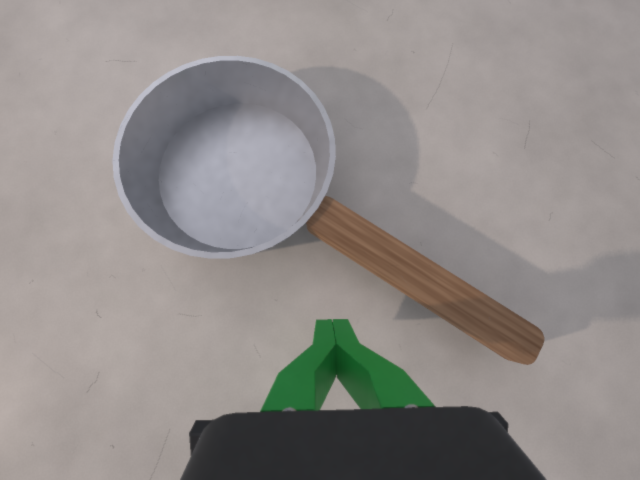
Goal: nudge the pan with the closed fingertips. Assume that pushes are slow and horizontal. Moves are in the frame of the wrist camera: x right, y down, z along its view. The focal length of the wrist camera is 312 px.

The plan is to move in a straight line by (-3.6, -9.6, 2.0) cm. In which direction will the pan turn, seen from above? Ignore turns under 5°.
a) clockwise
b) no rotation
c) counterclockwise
c
